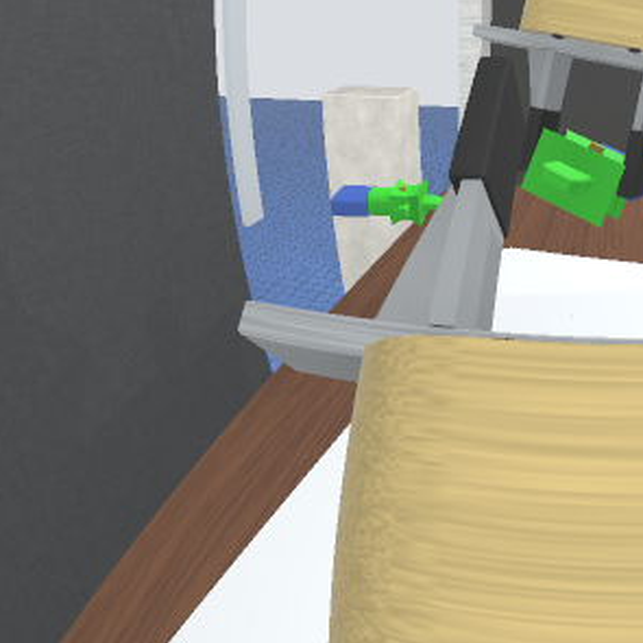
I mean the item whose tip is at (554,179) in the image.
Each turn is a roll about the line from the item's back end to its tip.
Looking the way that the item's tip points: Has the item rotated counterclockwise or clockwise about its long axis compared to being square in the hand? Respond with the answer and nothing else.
counterclockwise
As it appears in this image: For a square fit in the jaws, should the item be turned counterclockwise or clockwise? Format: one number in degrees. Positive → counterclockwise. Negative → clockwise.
10.8
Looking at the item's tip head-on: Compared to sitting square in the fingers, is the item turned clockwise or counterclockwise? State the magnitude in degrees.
clockwise, 10.8°
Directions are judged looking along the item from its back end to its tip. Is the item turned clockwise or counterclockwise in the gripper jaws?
counterclockwise
